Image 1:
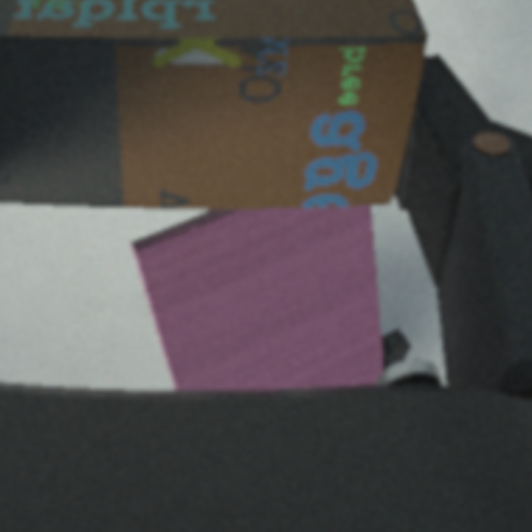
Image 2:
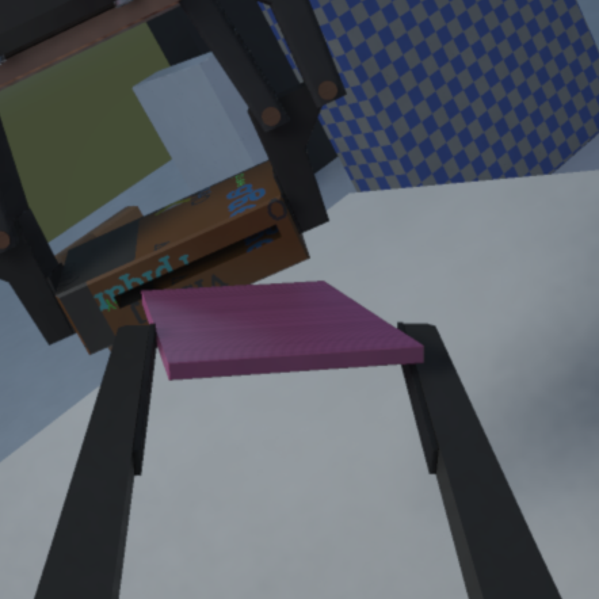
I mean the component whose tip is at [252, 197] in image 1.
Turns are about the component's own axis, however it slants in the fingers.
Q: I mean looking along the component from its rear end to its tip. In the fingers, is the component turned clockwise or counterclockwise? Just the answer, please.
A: Counterclockwise

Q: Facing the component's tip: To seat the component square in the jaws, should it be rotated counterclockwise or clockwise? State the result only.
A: Counterclockwise
